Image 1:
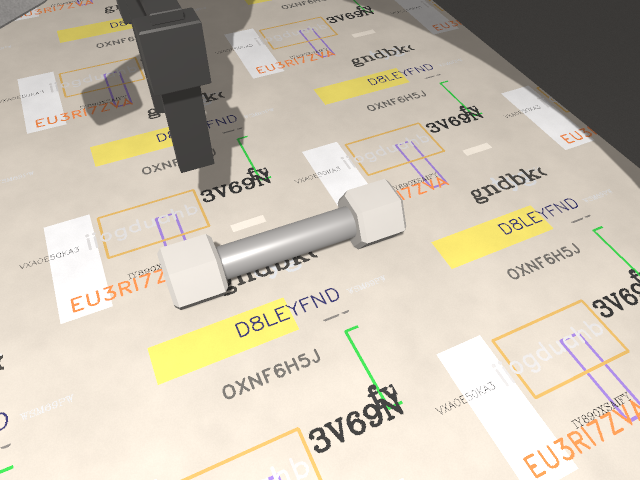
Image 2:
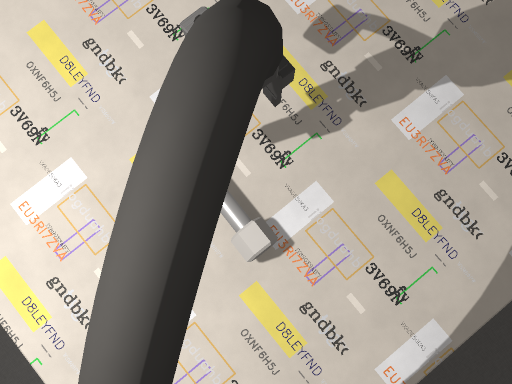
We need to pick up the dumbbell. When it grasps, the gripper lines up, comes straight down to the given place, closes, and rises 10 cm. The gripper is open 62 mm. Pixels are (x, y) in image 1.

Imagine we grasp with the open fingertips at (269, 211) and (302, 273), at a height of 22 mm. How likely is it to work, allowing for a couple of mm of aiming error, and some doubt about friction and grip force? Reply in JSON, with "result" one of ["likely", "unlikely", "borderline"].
{"result": "borderline"}
